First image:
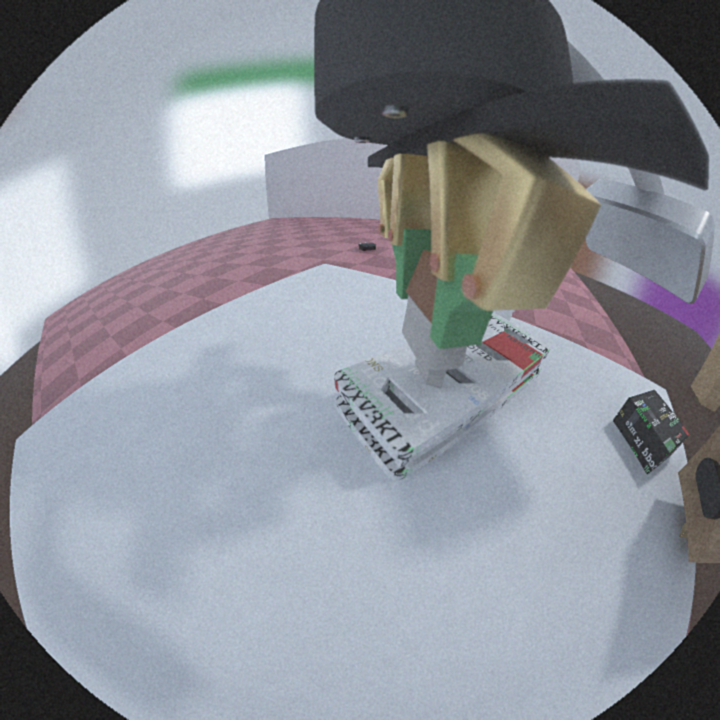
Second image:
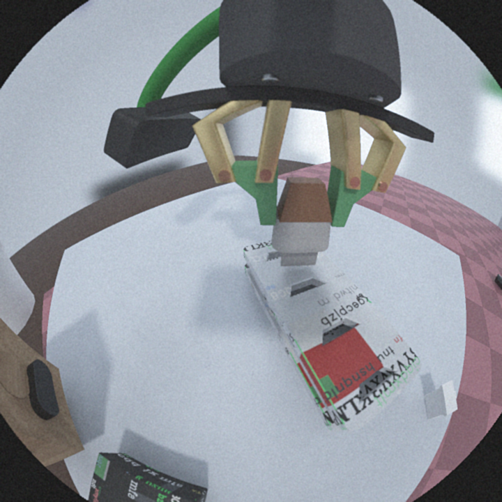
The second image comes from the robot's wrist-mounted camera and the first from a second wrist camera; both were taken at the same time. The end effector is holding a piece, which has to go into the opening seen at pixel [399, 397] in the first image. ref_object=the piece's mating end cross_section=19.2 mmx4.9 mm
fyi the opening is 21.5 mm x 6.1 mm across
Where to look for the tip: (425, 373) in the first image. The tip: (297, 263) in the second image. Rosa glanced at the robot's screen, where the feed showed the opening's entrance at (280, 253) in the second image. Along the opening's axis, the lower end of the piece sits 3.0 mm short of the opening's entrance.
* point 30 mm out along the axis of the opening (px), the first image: (408, 324)
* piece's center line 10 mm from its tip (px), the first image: (430, 352)
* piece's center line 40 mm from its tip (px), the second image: (305, 191)
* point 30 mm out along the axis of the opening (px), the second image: (283, 207)
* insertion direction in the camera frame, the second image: [0.03, 0.80, 0.60]
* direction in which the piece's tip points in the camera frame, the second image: [0.05, 0.80, 0.60]
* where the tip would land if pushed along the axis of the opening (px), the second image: (296, 267)
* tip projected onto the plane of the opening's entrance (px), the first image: (424, 379)
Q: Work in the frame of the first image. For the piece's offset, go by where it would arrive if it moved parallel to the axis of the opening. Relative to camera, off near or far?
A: Far
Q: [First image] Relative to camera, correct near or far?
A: Near
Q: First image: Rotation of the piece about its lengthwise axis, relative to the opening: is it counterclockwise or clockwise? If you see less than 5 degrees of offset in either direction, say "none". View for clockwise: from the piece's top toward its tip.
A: clockwise
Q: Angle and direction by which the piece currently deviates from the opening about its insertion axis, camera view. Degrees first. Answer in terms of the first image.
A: 21.4° clockwise
